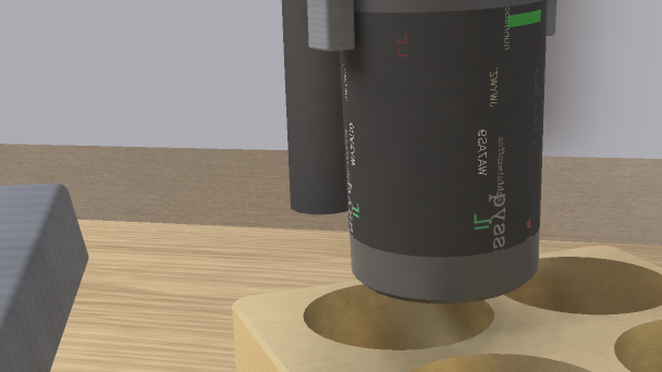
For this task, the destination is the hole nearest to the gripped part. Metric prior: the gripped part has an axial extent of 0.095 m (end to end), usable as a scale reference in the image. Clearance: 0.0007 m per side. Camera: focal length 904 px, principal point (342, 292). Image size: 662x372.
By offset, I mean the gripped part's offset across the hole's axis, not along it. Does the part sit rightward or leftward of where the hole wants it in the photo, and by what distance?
Rightward, 13.4 mm
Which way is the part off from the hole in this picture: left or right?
right
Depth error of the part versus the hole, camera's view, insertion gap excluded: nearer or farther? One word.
farther
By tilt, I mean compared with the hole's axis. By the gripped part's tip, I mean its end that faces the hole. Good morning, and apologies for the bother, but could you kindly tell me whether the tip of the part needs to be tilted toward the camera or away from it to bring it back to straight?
Toward
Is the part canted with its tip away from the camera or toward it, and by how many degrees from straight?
Tip away from the camera, 3°
